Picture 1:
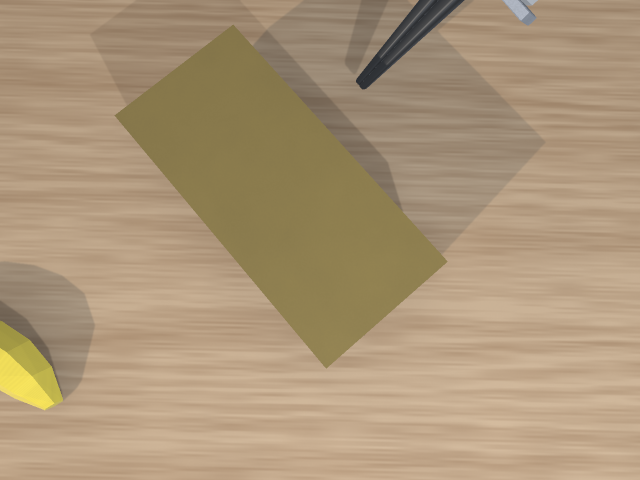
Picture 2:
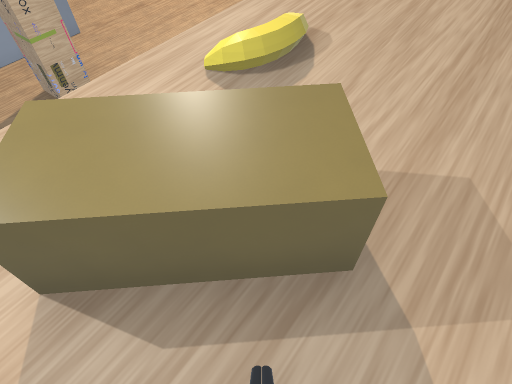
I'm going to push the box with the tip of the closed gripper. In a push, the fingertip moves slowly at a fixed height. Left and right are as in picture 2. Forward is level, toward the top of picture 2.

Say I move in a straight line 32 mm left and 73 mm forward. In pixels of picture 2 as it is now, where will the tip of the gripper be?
(203, 227)

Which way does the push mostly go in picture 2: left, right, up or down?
up

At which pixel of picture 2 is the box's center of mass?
(192, 187)

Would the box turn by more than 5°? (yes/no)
no

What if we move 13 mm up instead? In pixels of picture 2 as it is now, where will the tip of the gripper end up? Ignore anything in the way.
(261, 362)

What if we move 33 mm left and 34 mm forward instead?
(194, 292)

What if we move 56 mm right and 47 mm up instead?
(436, 337)
